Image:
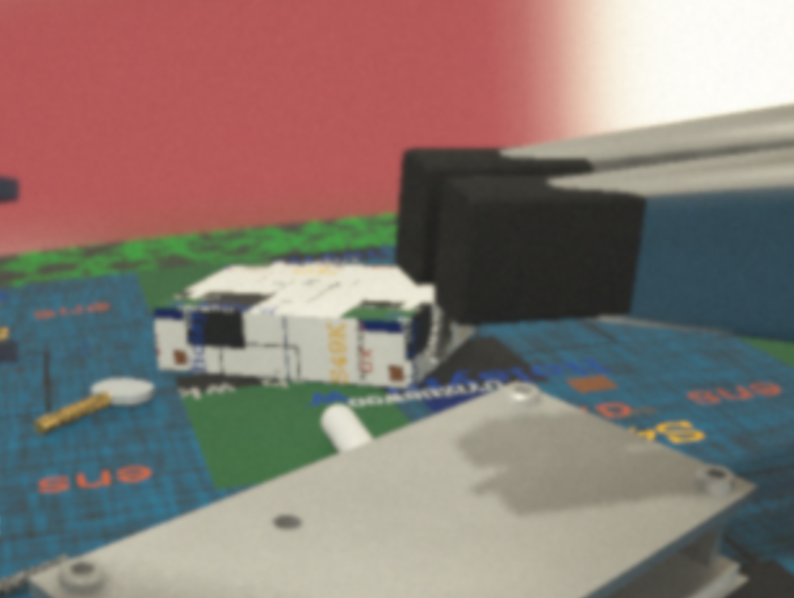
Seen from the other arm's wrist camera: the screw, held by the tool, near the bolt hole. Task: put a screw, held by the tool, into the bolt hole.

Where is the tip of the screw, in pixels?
(436, 359)
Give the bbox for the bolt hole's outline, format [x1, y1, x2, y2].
[272, 514, 302, 529]
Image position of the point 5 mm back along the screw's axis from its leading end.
(442, 325)
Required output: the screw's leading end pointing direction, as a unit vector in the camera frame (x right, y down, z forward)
[-0.17, 0.91, 0.38]
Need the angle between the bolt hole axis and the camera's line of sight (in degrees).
60
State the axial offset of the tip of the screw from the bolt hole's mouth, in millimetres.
28
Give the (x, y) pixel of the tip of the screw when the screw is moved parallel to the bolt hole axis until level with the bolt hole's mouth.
(420, 532)
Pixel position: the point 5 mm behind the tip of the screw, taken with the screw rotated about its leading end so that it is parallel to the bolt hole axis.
(439, 325)
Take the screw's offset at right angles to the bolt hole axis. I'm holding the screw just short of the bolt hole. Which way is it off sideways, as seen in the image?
Right.
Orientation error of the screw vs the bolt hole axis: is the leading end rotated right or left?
left
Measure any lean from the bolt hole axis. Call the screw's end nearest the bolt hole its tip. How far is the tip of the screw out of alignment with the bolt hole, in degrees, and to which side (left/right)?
6 degrees, left
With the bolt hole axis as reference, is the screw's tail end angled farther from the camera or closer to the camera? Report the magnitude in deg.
Unclear from this view: probably between 9° closer and 20° farther. I'd look again from closer, or from another side.
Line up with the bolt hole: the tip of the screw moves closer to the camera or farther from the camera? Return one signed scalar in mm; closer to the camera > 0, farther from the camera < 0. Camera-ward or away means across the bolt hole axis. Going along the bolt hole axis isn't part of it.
0
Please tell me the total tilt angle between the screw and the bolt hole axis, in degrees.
7
